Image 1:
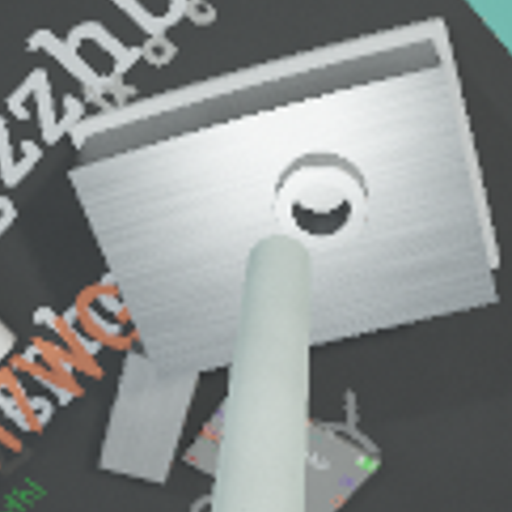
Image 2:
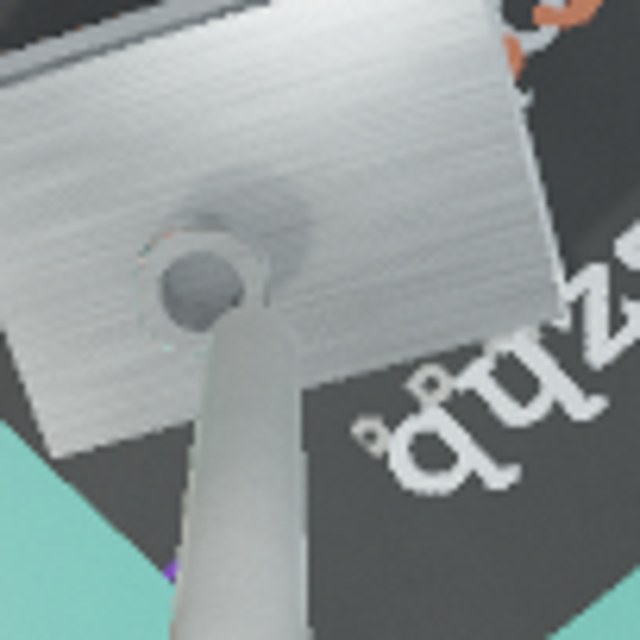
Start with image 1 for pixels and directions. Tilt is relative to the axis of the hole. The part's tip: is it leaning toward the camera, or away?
away
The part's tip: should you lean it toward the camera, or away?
toward
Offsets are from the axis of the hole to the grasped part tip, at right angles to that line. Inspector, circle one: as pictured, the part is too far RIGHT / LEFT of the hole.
Left
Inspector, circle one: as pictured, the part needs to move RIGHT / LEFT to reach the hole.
Right
